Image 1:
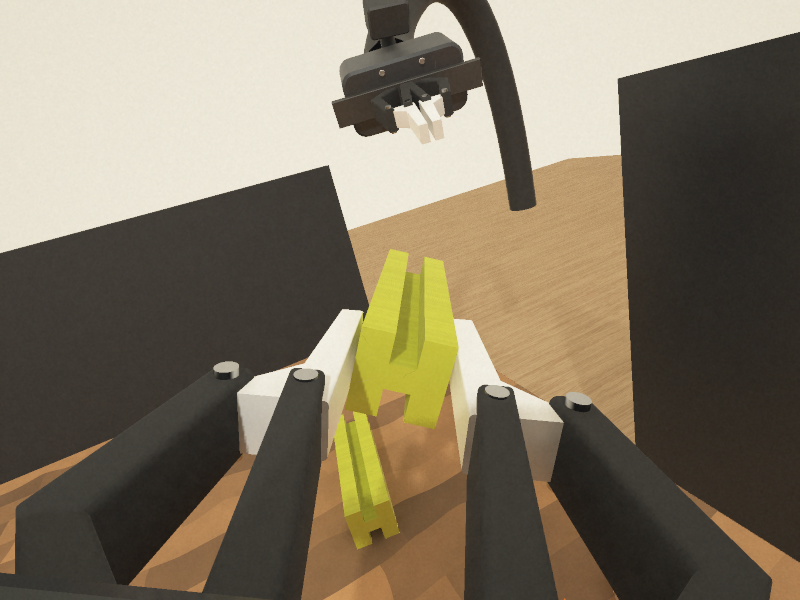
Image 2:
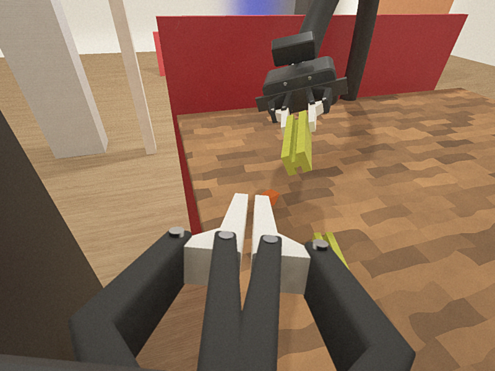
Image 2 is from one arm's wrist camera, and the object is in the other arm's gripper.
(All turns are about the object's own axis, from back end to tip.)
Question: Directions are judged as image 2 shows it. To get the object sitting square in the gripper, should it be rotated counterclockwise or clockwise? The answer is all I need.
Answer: Clockwise
